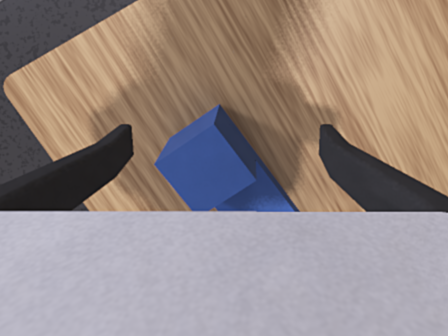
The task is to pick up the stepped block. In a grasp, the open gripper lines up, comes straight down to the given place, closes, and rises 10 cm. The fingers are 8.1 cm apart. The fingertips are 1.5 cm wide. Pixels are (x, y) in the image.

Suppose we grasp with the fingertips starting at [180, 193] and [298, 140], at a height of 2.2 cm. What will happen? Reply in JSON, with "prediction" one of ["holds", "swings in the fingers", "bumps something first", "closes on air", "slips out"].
{"prediction": "holds"}
